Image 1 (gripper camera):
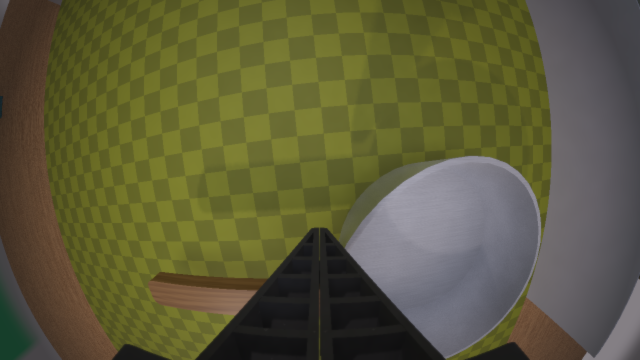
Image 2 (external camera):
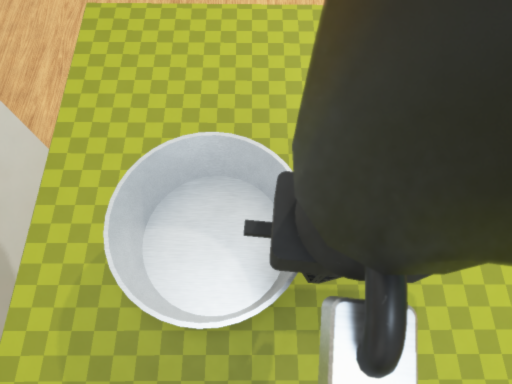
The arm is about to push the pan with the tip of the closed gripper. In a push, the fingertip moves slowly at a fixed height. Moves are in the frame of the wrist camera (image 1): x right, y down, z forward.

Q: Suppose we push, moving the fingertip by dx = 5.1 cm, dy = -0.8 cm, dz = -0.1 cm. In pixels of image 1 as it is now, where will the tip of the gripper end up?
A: (407, 227)

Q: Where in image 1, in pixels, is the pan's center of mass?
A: (423, 259)

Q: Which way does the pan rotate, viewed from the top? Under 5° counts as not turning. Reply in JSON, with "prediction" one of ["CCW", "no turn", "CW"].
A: {"prediction": "CW"}

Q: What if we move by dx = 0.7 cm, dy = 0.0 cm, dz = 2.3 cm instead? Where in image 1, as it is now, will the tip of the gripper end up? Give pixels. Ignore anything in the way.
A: (329, 233)

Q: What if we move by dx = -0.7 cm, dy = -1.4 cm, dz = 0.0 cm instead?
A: (307, 217)

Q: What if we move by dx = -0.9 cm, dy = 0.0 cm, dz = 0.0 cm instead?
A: (304, 242)

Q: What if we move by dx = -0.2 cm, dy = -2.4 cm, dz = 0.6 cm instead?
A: (316, 199)

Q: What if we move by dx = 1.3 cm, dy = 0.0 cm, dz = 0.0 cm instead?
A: (342, 242)

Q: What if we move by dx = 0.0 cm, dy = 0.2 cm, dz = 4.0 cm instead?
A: (319, 231)

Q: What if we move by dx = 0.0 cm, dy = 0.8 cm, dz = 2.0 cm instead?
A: (319, 245)

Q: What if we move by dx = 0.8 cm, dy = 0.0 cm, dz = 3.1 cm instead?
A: (330, 230)
